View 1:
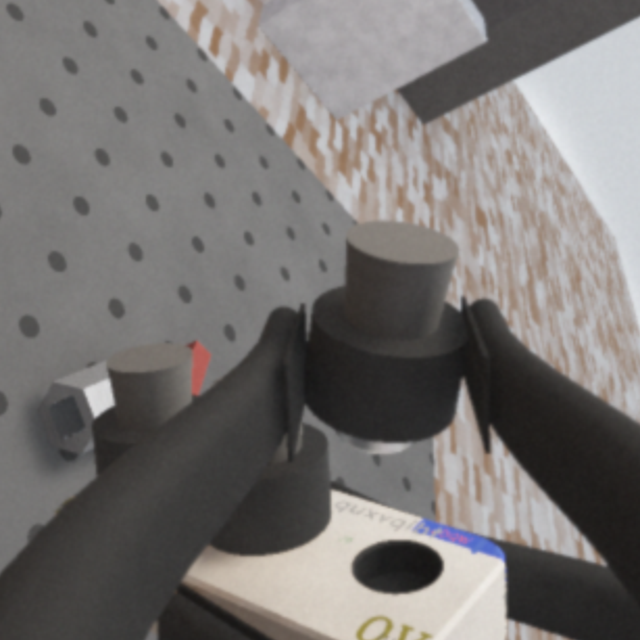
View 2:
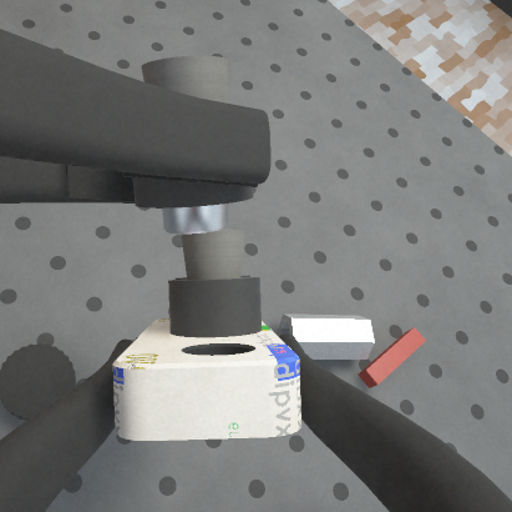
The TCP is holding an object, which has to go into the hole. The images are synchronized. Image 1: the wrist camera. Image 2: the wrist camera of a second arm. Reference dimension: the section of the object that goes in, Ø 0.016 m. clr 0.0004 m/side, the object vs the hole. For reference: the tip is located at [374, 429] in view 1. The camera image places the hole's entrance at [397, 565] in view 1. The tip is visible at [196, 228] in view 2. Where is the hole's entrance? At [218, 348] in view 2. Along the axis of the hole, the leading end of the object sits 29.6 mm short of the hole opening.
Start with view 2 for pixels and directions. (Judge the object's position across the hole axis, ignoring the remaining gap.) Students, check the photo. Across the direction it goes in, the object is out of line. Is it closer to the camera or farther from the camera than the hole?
Farther
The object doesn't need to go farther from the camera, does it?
No, it doesn't.
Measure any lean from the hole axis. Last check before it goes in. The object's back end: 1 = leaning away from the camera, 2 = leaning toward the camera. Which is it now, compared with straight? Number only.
2
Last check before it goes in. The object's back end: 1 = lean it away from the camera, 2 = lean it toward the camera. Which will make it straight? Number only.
1
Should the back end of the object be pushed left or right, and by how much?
Right, 1.9°
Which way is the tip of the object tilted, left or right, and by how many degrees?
Right, 1.9 degrees
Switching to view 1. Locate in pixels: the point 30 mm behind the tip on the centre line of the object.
[396, 282]
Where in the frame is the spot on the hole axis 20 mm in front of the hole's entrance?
[393, 469]
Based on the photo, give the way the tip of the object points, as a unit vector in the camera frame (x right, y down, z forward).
[-0.13, 0.95, 0.30]
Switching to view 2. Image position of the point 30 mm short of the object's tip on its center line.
[187, 100]
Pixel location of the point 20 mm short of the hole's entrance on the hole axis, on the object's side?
[215, 267]
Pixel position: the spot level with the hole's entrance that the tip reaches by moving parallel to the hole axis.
[200, 348]
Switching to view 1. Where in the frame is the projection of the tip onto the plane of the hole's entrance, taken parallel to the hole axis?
[381, 575]
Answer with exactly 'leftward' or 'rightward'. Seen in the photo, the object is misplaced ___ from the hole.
leftward
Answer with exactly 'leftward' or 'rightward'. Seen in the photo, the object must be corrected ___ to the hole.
rightward
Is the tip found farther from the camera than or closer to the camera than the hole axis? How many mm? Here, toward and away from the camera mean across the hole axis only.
Closer, 3.1 mm
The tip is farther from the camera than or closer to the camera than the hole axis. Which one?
Closer
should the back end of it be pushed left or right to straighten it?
left
